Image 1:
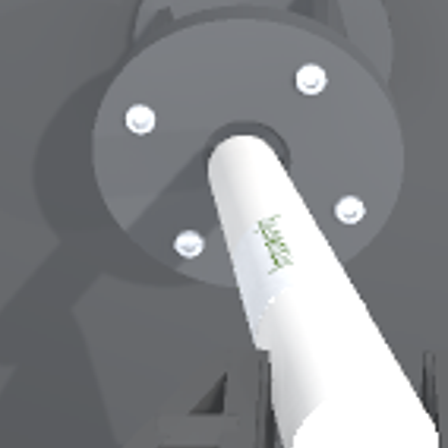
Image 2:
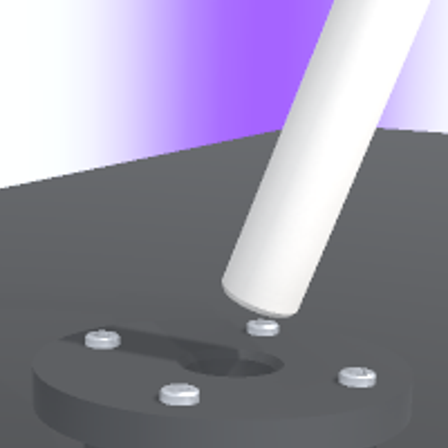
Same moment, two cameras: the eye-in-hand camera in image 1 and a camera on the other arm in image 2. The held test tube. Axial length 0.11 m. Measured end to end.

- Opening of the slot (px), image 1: (246, 159)
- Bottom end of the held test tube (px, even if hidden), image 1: (242, 168)
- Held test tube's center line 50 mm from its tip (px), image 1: (277, 250)
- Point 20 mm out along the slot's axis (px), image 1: (238, 217)
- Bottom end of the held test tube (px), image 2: (257, 300)
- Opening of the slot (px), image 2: (230, 362)
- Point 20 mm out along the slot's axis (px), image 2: (234, 236)
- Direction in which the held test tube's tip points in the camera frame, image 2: [-0.38, 0.86, 0.35]
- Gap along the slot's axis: 10.0 mm
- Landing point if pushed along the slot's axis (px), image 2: (255, 362)
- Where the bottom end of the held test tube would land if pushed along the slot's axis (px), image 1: (246, 141)
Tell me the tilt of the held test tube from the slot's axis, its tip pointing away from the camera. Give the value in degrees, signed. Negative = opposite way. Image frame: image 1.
19
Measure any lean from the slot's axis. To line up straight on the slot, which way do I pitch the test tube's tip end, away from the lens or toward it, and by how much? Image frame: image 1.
Toward the lens, 19°
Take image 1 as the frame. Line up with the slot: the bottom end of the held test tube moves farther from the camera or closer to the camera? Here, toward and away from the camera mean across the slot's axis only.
Farther
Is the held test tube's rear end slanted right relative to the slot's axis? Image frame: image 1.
Yes
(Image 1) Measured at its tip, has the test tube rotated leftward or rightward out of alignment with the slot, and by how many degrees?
Leftward, 7°
